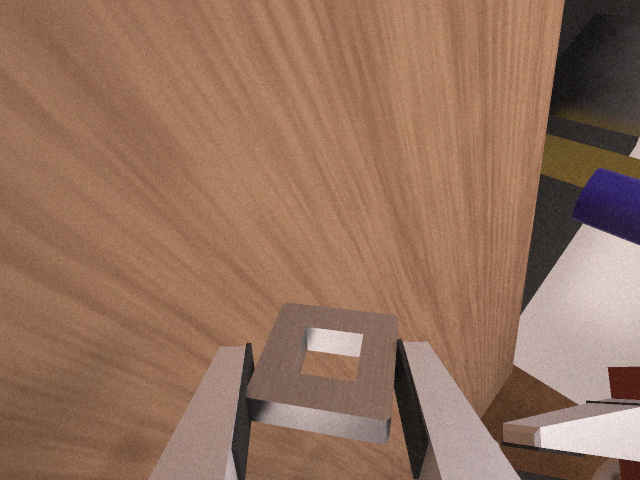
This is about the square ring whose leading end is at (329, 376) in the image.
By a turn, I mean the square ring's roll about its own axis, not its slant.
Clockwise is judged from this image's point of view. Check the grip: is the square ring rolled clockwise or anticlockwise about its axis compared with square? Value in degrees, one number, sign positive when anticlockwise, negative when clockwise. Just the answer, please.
-14
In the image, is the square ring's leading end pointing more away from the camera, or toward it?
away
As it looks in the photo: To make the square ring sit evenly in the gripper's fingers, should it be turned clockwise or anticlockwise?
anticlockwise
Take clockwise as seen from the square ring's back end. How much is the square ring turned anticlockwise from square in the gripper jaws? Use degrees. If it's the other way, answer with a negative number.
-14
